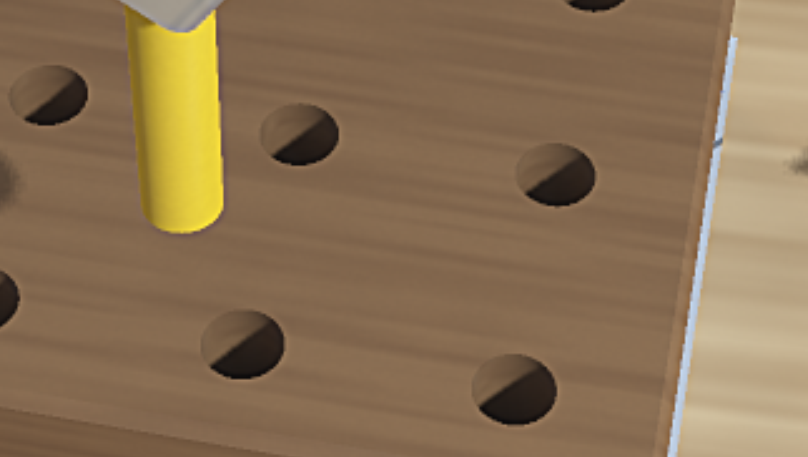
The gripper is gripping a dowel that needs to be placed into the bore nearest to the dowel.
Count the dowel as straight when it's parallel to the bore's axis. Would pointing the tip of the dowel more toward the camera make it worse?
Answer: Yes

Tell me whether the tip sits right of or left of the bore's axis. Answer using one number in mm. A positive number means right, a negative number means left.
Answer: -4.6

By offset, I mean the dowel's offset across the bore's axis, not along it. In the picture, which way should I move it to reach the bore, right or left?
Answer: right

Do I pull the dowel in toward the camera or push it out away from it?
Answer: Push it out away from the camera, 1.8 mm.
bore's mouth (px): [242, 344]
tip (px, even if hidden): [182, 209]
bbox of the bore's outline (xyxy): [200, 309, 284, 379]
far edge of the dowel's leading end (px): [181, 187]
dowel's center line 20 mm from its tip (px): [171, 42]
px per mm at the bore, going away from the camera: 8.6
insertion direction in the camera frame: [0.00, 0.56, 0.83]
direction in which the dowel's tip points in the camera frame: [-0.01, 0.63, 0.78]
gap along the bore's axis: 24.1 mm
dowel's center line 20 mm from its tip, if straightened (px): [169, 58]
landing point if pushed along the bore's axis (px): [196, 363]
